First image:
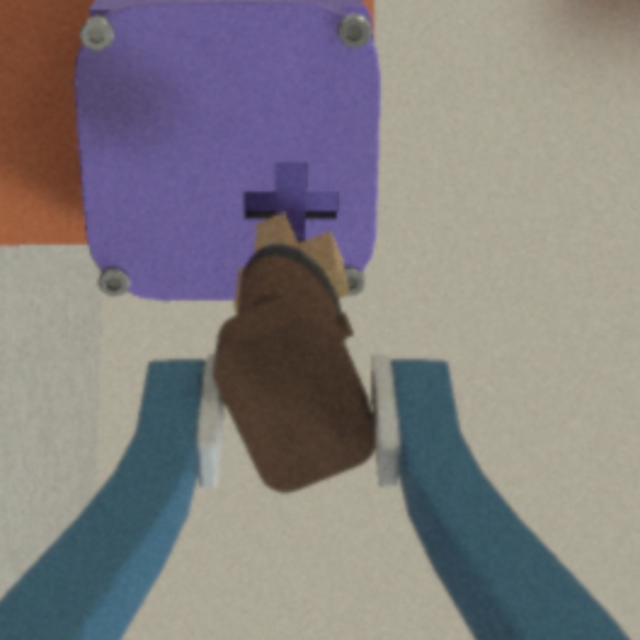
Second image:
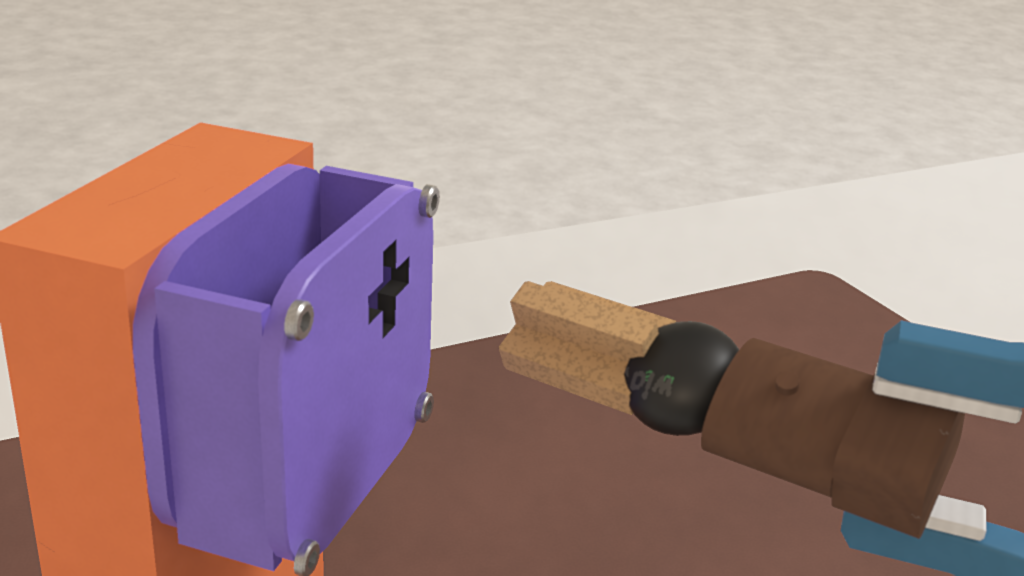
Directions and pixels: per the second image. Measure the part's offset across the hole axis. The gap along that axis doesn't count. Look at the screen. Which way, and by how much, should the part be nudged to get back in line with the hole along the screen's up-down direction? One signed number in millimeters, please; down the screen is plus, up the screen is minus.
-1 mm
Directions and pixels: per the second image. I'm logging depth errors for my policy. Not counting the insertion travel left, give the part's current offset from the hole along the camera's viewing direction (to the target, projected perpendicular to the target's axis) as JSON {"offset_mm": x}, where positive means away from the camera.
{"offset_mm": -1}
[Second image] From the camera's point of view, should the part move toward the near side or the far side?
Toward the far side.
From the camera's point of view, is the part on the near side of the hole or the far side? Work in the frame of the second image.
The near side.
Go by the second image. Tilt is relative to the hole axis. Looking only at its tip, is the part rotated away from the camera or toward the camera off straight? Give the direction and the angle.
Away from the camera, 12°
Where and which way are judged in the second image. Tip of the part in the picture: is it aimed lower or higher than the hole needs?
higher
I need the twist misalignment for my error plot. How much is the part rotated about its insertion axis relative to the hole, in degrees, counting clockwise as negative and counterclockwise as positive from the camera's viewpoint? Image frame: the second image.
23°
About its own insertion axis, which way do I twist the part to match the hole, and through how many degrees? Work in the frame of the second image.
Clockwise, through 23 degrees.
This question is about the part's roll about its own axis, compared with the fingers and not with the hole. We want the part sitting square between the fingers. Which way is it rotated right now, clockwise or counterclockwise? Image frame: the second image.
Right now it's rotated counterclockwise, by 23°.
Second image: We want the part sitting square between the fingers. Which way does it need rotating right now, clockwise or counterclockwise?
It needs rotating clockwise, by 23°.
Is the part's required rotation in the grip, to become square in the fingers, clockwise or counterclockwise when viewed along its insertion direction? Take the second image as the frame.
Clockwise
